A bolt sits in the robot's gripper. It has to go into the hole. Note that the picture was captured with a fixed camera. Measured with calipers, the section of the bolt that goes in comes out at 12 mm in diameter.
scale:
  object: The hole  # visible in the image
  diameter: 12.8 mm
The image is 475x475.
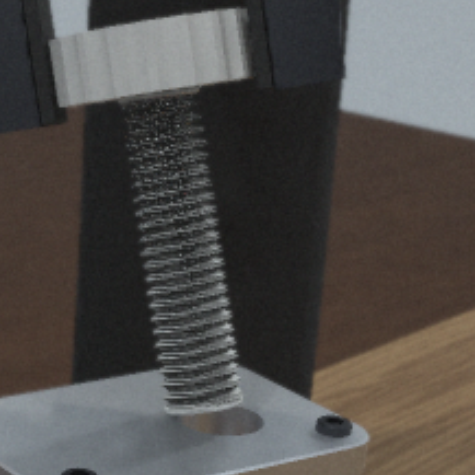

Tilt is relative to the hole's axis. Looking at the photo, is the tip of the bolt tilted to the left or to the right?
To the right.
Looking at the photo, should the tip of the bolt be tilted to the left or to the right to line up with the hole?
To the left.
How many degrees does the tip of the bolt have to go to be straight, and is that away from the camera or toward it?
12°, away from the camera
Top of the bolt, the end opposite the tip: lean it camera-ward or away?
Camera-ward
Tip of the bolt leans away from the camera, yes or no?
No
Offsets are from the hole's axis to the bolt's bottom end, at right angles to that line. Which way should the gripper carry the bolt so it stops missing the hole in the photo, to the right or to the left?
It should carry it to the right.
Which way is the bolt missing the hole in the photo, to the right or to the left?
It's missing it to the left.
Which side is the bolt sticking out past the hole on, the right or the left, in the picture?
left
